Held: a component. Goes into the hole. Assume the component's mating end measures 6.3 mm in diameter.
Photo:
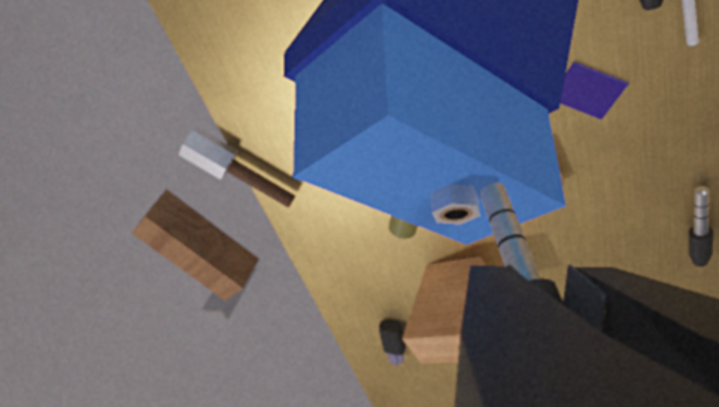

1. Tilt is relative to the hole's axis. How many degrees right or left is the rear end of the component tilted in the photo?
10° right.

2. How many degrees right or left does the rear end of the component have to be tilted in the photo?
10° left.

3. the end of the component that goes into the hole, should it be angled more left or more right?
right

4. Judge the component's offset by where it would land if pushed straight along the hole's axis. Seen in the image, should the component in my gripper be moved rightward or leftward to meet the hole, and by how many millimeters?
Leftward, 9.7 mm

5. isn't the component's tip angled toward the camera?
no

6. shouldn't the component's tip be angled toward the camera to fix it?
yes

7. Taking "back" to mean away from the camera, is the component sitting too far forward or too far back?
too far forward

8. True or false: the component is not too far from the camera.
True
